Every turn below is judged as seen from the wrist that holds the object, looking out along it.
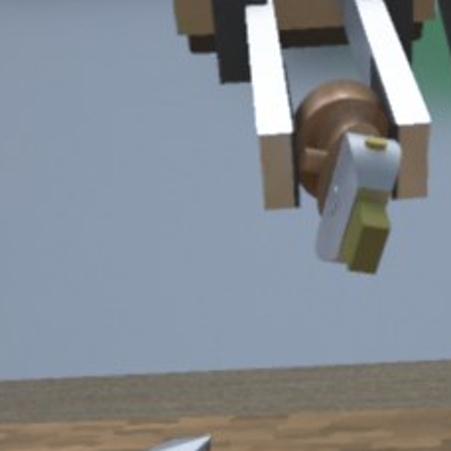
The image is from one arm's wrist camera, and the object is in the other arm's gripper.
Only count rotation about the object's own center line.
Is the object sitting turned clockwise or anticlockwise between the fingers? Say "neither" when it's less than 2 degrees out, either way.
anticlockwise
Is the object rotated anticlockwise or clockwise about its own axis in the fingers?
anticlockwise
